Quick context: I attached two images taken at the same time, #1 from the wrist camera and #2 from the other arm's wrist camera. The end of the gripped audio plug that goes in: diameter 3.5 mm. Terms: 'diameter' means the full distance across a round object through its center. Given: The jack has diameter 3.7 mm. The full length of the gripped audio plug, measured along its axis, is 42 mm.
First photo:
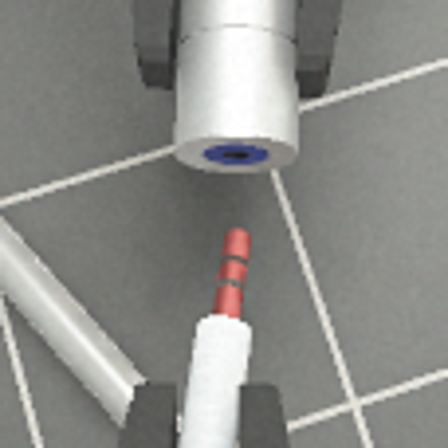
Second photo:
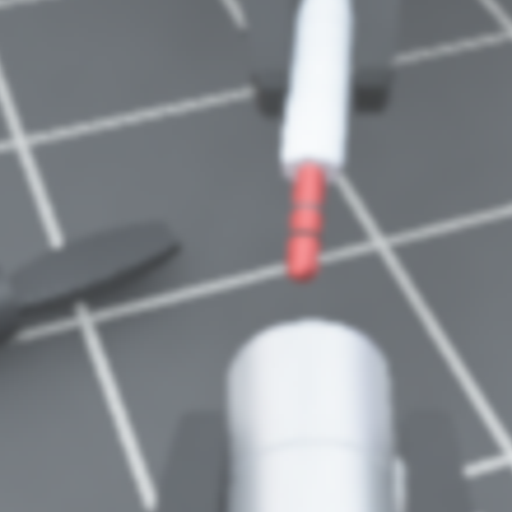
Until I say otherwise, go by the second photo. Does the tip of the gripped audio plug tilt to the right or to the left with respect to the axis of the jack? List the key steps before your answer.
Tip at (301, 277)
30 mm back along its center line: (322, 57)
If it were straight, that would be at (297, 110)
The difference has a component of 26.2 px to the right
At about 8.08 px/mm, that's 26.2 / 8.08 = 3.2 mm
Its back end leans asin(3.2 / 30) = 6° that way, so its tip points to the left
So: Left
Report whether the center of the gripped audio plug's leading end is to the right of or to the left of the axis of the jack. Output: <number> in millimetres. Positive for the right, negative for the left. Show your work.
Tip at (301, 277), jack at (309, 379)
Gap along the axis ≈ 11.9 mm
Pushed straight in, it lands at (303, 357)
Its miss has a component of 5.2 px to the left
Scale that way ≈ 9.53 px/mm
Offset = 5.2 / 9.53 = 0.5 mm
So: -0.5
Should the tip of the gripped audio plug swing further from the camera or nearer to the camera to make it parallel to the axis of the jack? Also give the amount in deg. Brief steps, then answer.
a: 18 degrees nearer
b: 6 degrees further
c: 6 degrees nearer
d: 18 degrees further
Tip at (301, 277)
30 mm back along its center line: (322, 57)
If it were straight, that would be at (297, 110)
The difference has a component of 59.9 px nearer to the camera
At about 6.44 px/mm, that's 59.9 / 6.44 = 9.3 mm
Its back end leans asin(9.3 / 30) = 18° that way, so its tip points further from the camera
So: a
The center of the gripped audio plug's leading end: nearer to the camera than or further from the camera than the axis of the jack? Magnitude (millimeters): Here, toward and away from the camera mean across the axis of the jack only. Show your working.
The second photo: tip at (301, 277), jack at (309, 379)
The first photo: tip at (238, 234), jack at (236, 154)
Let g be the gap along the axis, d the offset away from the second photo's camera, and s the offset to the right in the second photo
s ≈ -0.5 mm
In the second photo it looks 11.1 mm out along the axis: 0.74 g - 0.67 d = 11.1
In the first photo it looks 10.3 mm out along the axis: 0.95 g + 0.31 d + 0.01 s = 10.3
Solving: g = 11.9 mm, d = -3.4 mm
So: Nearer, 3.4 mm
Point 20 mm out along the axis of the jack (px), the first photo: (234, 301)
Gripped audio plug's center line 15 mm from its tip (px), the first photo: (223, 337)
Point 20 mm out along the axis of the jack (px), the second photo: (305, 249)
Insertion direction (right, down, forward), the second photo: [0.05, 0.59, -0.80]
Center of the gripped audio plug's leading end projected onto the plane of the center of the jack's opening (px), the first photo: (240, 146)
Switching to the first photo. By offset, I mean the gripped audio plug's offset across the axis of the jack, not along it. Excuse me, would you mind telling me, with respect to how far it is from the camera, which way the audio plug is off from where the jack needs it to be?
Too near the camera
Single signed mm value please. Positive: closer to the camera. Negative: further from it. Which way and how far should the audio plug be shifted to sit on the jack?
-3.4
